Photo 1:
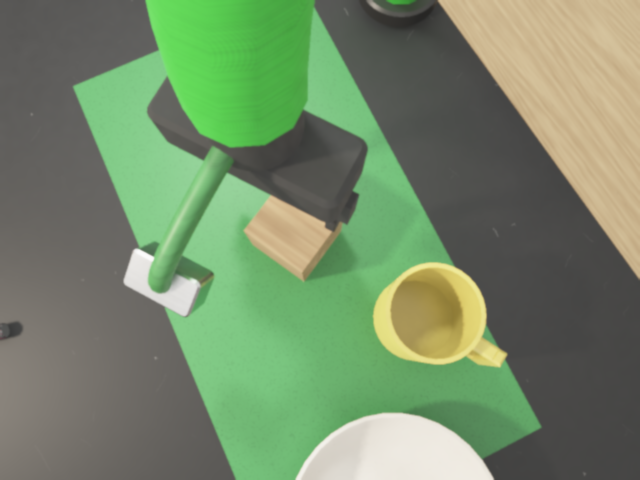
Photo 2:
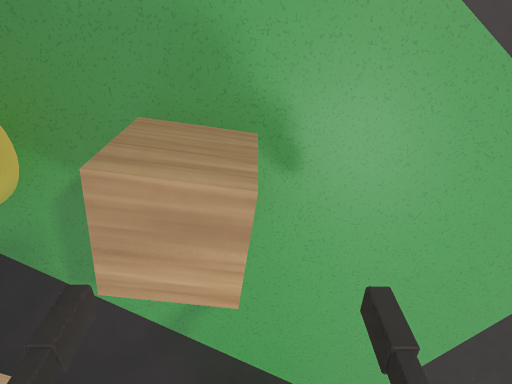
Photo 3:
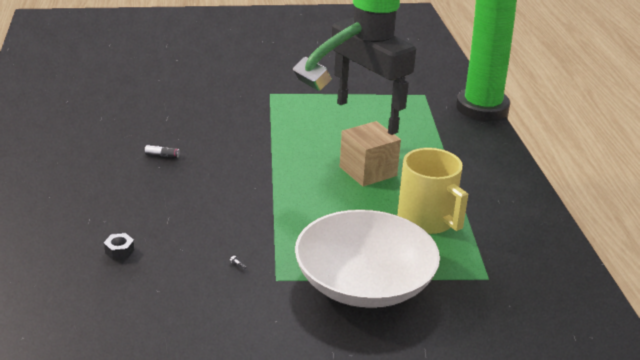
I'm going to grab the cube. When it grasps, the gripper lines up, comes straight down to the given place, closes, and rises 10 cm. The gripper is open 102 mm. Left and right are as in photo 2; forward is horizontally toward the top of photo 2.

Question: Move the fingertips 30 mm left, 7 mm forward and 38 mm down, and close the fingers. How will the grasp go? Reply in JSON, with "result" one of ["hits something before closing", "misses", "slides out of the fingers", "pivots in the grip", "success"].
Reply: {"result": "success"}
